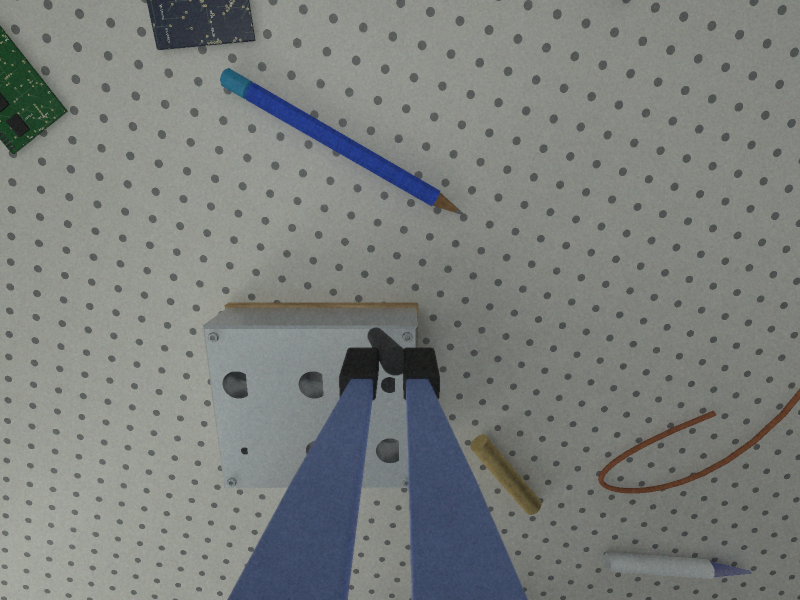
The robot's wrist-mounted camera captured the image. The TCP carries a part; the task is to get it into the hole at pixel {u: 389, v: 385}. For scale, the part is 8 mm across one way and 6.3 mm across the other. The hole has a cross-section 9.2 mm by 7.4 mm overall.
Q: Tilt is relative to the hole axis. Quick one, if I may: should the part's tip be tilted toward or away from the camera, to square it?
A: Toward
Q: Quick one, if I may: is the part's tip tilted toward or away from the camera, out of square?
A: Away
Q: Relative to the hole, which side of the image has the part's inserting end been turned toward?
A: Left
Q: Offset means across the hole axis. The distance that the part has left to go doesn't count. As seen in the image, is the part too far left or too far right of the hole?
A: Too far left
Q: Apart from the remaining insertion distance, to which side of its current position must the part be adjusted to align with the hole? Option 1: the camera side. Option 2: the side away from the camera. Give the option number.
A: 2
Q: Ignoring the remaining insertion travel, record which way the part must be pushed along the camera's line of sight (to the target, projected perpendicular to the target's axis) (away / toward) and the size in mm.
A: Away, 31.0 mm
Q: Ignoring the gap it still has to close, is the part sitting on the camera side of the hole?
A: Yes
